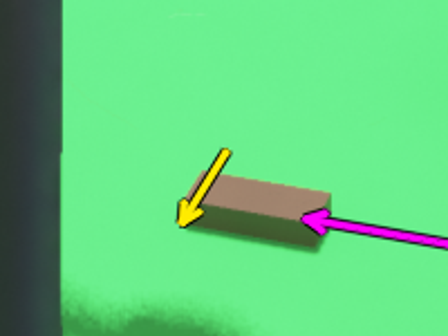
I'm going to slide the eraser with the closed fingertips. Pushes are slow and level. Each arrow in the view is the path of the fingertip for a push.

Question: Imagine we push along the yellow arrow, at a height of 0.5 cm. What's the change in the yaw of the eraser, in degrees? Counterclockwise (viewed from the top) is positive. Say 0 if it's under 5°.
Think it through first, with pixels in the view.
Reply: The push goes from (226, 152) to (182, 222).
In the view, it goes mostly down.
The center of mass is at (257, 208).
The push's line passes left of the center of mass.
Pushing down, left of the center of mass, turns it counterclockwise.
Answer: 47
